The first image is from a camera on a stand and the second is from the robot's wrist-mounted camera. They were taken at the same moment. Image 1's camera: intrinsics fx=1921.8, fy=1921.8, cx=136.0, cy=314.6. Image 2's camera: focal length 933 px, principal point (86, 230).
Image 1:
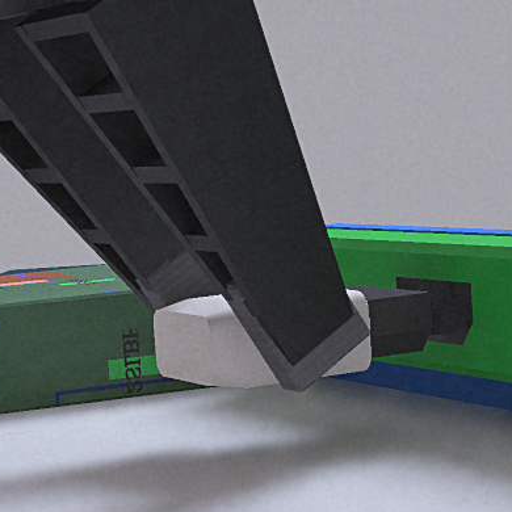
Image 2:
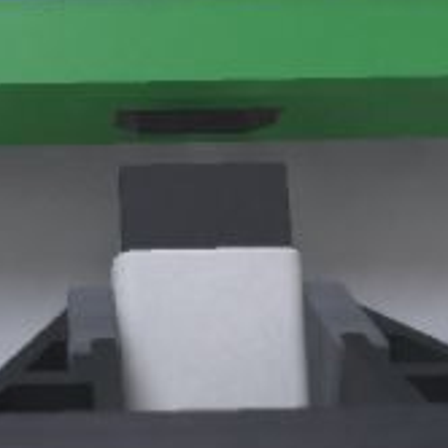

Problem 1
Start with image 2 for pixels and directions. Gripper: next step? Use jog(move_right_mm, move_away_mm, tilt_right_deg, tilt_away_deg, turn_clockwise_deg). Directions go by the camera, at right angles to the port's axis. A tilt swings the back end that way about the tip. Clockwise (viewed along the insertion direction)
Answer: jog(0.0, -0.3, 0, 0, 0)
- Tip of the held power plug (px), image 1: (396, 317)
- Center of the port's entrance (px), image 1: (434, 310)
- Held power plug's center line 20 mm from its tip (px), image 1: (287, 332)
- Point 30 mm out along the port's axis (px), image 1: (271, 332)
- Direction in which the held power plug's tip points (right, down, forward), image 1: [0.91, -0.12, 0.40]
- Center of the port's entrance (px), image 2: (196, 122)
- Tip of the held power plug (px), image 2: (198, 173)
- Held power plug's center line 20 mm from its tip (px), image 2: (206, 320)
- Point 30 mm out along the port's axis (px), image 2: (208, 342)
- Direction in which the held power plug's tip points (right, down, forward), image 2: [-0.02, -0.97, 0.23]
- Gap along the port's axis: 7.2 mm
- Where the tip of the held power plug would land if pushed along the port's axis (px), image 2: (196, 123)
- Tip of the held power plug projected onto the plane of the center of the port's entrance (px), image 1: (434, 312)

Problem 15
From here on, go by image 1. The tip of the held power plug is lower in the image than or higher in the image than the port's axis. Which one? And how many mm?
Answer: 0.3 mm lower
